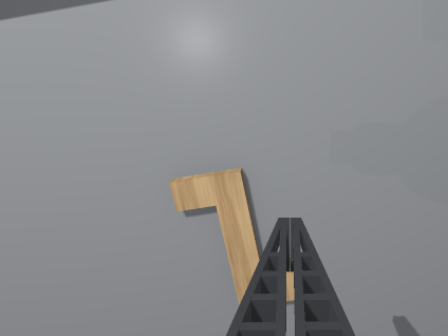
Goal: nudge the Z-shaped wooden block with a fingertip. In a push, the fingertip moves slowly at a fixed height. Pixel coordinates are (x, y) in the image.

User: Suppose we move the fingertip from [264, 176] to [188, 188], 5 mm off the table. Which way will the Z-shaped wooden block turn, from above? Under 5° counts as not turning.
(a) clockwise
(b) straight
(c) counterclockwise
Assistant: c
